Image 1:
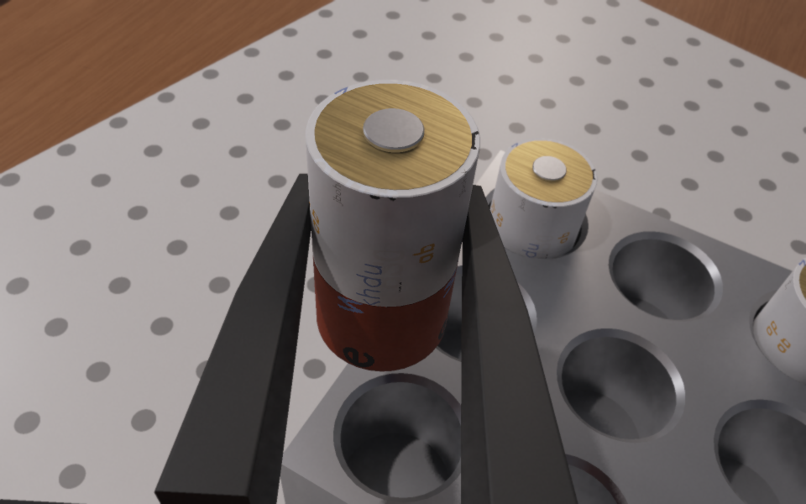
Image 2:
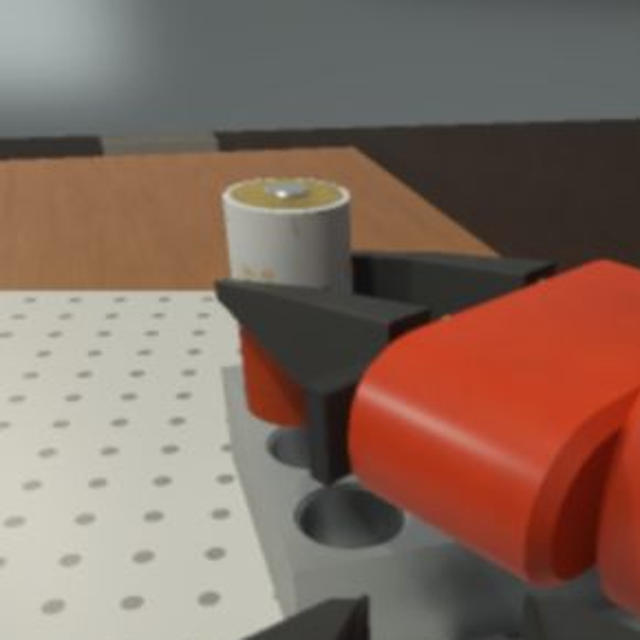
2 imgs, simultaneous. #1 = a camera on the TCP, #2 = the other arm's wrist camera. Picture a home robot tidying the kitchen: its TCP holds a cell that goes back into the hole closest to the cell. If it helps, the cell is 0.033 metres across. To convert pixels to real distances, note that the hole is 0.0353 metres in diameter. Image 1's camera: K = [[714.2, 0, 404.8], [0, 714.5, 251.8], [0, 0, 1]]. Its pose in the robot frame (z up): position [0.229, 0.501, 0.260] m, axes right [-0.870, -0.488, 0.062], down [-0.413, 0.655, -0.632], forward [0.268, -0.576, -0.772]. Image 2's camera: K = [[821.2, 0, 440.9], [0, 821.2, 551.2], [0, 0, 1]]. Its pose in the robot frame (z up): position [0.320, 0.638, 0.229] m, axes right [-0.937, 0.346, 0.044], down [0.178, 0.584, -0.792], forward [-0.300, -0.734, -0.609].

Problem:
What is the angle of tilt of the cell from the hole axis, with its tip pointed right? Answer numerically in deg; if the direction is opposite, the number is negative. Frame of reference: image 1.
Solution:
0
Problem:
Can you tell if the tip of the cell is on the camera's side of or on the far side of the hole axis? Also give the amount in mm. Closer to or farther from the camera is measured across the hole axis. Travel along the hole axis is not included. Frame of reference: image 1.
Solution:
Far side, 13.1 mm
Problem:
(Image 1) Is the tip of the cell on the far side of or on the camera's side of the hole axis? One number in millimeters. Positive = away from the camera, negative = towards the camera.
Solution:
13.1
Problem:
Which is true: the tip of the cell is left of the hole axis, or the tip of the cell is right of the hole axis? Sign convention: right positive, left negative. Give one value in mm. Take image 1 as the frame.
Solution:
-8.6
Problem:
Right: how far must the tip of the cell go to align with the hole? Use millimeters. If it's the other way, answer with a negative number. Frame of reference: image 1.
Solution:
8.6
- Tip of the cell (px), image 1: (381,315)
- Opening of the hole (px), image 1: (402,433)
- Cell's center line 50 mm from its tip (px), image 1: (390,174)
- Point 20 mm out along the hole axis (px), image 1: (406,400)
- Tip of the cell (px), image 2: (301,402)
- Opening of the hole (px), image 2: (352,513)
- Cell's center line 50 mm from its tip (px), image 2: (290,236)
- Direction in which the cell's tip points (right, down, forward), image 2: [-0.04, 0.79, 0.61]
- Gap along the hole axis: 39.1 mm
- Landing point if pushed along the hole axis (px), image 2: (307,506)
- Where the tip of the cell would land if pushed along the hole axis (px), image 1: (376,389)
